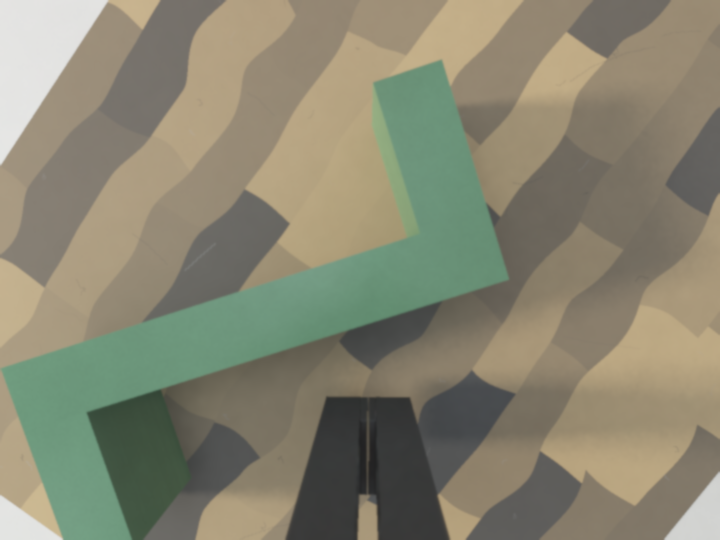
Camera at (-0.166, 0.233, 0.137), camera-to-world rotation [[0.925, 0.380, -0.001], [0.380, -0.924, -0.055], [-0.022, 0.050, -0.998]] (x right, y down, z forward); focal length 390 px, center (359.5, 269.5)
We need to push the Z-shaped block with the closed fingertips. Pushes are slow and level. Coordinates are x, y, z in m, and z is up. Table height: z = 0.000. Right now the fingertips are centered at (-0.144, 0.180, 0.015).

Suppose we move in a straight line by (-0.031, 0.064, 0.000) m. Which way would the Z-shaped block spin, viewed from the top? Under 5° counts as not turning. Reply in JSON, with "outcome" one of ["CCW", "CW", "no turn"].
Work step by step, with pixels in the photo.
The push goes from (368, 429) to (354, 206).
In the photo, it goes mostly up.
The center of mass is at (266, 314).
The push's line passes right of the center of mass.
Pushing up, right of the center of mass, turns it counterclockwise.
Answer: {"outcome": "CCW"}
